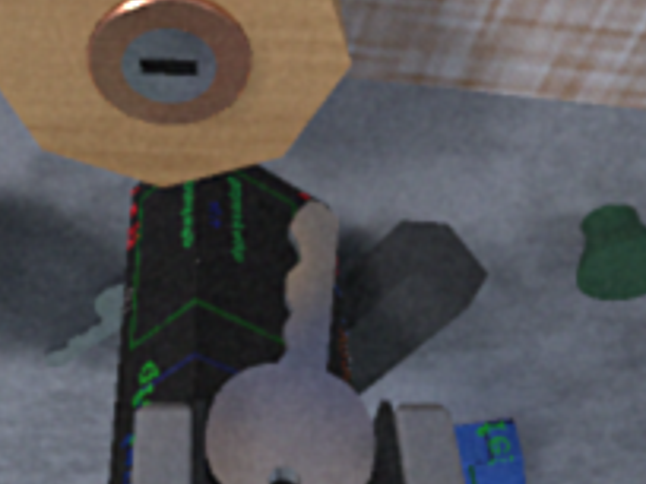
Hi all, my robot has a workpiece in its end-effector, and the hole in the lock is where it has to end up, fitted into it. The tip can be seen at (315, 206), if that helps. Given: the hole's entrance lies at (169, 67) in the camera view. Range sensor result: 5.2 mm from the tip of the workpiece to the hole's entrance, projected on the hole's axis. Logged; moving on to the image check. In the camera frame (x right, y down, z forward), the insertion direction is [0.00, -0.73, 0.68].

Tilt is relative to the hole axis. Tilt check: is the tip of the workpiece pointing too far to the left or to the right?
right
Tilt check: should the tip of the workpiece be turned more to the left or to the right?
left
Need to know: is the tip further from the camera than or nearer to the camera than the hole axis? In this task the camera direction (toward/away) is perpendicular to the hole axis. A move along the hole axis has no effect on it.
Further
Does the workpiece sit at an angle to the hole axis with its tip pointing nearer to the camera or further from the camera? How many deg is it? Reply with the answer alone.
3° further
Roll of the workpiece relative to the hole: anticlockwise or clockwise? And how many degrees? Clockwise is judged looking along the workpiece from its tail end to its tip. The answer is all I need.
2° anticlockwise
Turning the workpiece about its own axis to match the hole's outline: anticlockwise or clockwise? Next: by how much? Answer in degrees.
2° clockwise
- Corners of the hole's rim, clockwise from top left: (139, 57), (198, 59), (197, 76), (140, 74)
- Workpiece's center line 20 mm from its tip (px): (304, 305)
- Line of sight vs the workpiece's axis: 45°
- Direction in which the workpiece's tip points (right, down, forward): [0.17, -0.69, 0.70]
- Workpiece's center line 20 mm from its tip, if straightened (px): (327, 310)
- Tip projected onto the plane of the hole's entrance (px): (312, 182)
